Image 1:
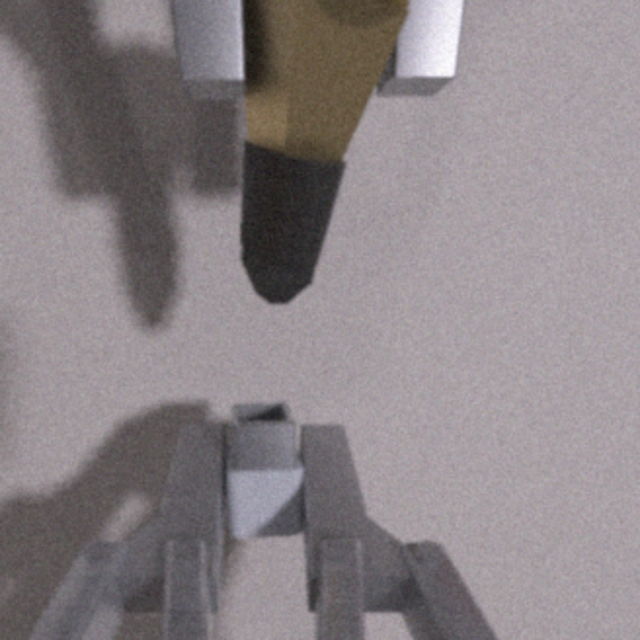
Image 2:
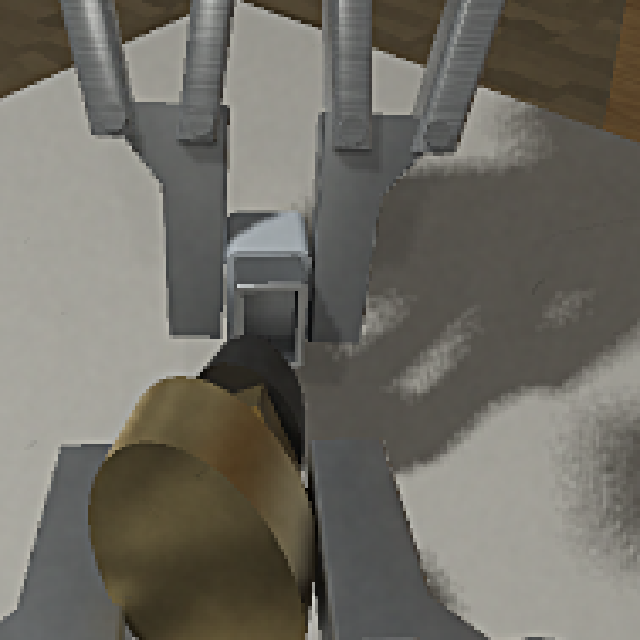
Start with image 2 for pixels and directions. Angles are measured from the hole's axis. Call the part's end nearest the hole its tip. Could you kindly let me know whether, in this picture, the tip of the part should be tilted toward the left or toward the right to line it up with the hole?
The tip should be tilted toward the left.
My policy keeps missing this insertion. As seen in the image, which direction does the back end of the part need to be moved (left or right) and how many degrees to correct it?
Right, 8 degrees
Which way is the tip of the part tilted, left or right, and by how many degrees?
Right, 8 degrees
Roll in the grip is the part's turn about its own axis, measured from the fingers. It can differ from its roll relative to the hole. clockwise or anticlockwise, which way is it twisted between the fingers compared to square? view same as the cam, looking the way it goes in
anticlockwise
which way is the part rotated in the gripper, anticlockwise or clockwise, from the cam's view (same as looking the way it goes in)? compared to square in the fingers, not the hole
anticlockwise
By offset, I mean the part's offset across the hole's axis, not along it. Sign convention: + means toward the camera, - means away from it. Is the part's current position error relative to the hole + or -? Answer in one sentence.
The error is +.
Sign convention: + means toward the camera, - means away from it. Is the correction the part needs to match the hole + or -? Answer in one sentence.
The correction is -.
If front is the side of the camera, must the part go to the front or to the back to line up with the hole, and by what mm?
To the back, 7.6 mm.
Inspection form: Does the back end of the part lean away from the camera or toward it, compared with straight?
The back end leans 16° toward the camera.
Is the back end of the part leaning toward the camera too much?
Yes
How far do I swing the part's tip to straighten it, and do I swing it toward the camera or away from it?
16°, toward the camera
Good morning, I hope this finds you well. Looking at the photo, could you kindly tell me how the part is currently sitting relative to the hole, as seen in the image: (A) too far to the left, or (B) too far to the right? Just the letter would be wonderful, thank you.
A
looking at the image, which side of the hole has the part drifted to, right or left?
left
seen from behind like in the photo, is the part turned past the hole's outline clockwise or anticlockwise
anticlockwise
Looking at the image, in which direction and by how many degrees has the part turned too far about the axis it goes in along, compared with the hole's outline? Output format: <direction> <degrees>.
counterclockwise 24
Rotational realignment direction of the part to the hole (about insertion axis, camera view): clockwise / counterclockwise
clockwise
